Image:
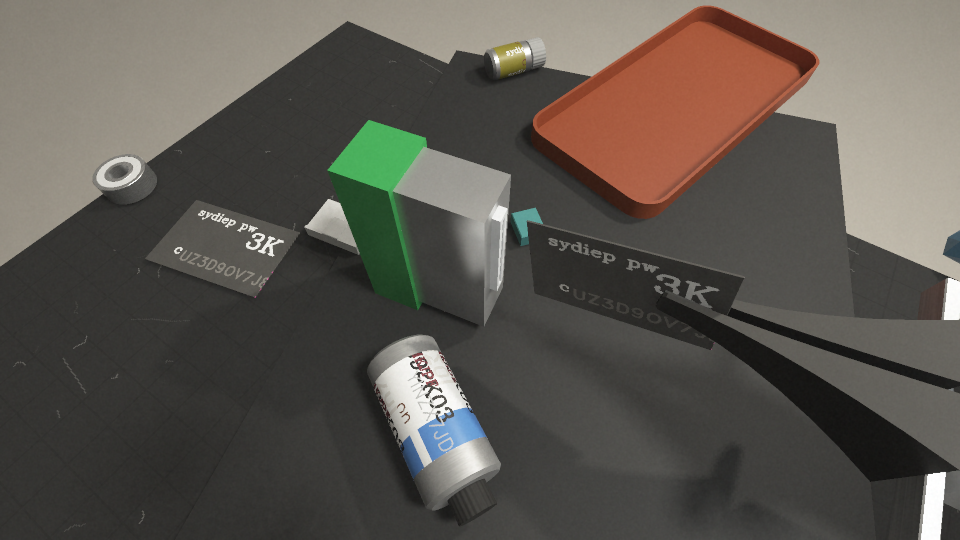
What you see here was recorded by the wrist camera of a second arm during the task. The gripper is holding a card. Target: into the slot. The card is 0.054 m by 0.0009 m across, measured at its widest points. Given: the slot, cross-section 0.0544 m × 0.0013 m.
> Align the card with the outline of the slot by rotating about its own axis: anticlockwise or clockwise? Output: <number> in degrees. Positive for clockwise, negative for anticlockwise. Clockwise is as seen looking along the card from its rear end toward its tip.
-2
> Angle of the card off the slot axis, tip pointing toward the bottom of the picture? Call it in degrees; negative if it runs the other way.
3
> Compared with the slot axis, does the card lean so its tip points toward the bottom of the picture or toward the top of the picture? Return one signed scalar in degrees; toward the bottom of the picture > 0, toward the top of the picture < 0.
3
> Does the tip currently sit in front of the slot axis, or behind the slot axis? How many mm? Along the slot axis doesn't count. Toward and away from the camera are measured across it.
Hard to tell from this view: probably between 9.0 mm in front and 3.0 mm behind. I'd look again from closer, or from another side.
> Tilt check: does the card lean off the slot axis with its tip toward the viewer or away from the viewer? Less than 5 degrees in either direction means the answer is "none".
away
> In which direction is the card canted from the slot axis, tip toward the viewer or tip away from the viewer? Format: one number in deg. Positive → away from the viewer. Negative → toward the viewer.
10
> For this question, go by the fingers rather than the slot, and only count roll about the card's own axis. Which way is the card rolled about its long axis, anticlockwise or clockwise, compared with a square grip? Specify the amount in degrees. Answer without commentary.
clockwise, 5 degrees
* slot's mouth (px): [501, 254]
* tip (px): [531, 260]
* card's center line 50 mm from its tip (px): [636, 291]
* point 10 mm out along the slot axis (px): [520, 261]
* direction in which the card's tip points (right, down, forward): [-0.88, -0.28, 0.39]
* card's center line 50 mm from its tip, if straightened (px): [634, 297]
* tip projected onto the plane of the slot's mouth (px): [502, 249]
